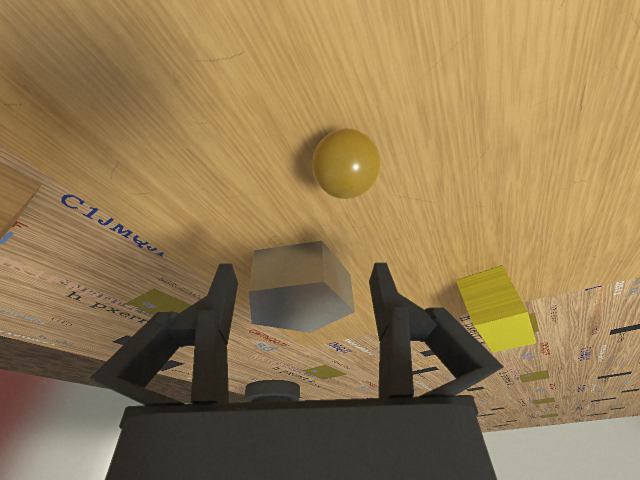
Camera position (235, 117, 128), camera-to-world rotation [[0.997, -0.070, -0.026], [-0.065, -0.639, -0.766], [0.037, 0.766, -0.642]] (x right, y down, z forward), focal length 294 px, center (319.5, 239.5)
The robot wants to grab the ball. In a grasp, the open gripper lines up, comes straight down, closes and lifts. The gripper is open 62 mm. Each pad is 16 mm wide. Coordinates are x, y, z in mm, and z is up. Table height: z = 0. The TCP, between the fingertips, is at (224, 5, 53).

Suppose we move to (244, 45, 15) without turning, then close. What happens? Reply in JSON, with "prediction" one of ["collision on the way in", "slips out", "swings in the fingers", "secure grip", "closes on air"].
{"prediction": "secure grip"}
